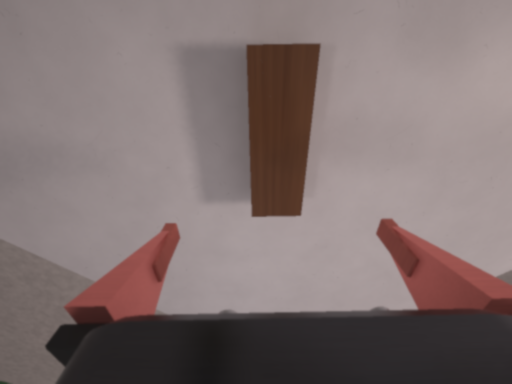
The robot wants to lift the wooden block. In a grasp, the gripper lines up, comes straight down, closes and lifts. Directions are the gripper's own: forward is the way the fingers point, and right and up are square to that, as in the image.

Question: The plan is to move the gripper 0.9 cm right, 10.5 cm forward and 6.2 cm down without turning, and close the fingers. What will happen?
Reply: It's held firmly, and lifts cleanly.

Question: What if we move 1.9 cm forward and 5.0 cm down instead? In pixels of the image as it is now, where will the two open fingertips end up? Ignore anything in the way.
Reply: (202, 268) and (343, 266)

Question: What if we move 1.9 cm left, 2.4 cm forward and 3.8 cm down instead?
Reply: (172, 250) and (315, 247)

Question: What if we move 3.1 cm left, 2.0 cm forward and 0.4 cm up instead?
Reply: (131, 202) and (305, 198)

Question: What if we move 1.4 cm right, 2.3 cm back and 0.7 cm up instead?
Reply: (194, 257) and (452, 251)
